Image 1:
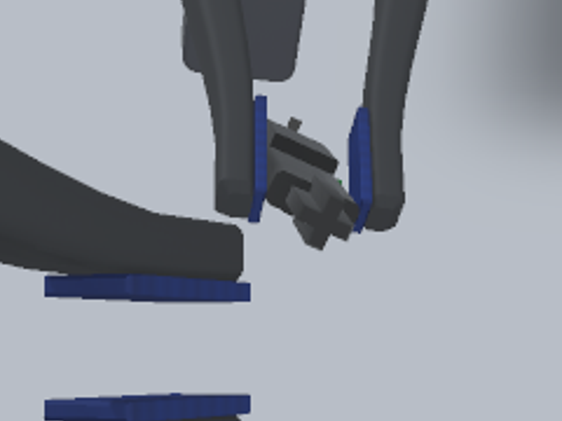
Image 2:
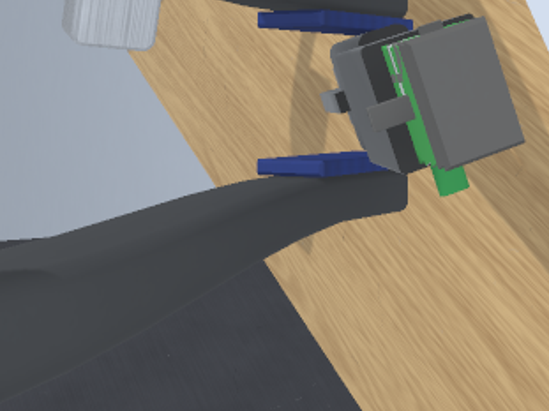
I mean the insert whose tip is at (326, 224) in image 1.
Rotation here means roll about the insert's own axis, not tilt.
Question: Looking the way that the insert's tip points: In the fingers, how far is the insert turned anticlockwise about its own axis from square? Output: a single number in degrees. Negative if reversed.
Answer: 19

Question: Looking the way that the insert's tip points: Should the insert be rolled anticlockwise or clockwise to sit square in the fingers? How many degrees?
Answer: clockwise, 19 degrees

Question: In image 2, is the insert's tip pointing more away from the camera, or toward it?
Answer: away

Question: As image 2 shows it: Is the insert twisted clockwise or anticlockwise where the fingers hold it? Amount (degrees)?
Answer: anticlockwise, 19 degrees
